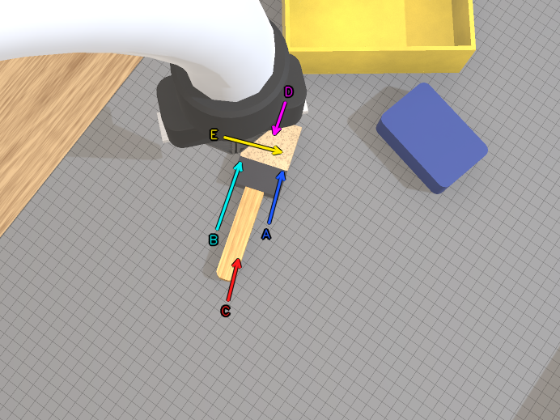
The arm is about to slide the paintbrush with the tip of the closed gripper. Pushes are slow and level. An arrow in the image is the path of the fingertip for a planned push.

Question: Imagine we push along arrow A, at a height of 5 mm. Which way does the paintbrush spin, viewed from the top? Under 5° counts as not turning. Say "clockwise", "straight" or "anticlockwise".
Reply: anticlockwise
